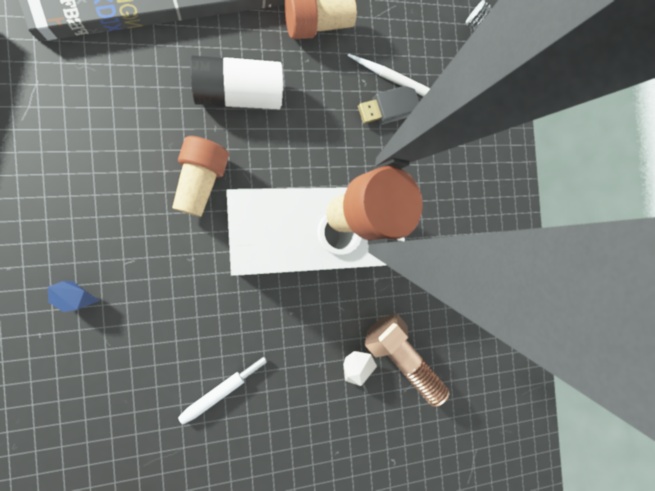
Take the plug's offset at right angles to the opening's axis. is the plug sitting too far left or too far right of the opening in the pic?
too far left

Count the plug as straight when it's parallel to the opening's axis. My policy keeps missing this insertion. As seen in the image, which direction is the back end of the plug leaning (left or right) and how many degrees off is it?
Right, 11 degrees

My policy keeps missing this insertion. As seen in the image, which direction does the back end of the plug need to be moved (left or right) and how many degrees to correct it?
Left, 11 degrees

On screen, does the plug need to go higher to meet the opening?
No

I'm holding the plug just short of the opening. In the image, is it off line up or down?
up
